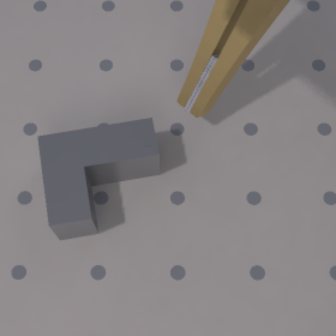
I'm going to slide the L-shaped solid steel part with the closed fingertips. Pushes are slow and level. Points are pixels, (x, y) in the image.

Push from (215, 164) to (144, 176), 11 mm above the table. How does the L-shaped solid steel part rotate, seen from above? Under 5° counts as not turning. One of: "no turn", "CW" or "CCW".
no turn
